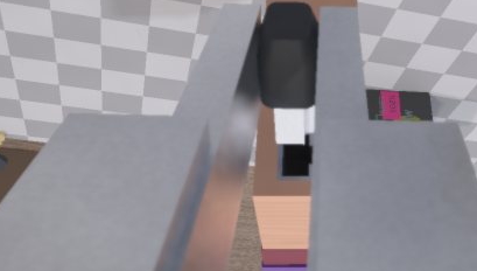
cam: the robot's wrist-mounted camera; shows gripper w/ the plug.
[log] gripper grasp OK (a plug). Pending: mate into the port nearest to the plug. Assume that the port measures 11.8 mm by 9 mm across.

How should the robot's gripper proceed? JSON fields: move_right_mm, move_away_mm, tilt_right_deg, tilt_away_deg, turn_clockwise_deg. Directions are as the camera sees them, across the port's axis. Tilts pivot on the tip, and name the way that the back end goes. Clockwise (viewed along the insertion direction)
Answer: {"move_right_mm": 0.7, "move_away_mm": -2.3, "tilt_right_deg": -1, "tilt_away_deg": -8, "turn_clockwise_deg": -1}

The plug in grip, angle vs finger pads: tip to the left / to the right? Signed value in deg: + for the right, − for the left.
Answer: 0
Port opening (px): (296, 154)
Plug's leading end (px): (291, 124)
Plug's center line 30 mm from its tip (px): (288, 36)
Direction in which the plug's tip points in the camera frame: [-0.04, 0.69, 0.72]
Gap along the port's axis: 12 mm
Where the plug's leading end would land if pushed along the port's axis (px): (292, 146)
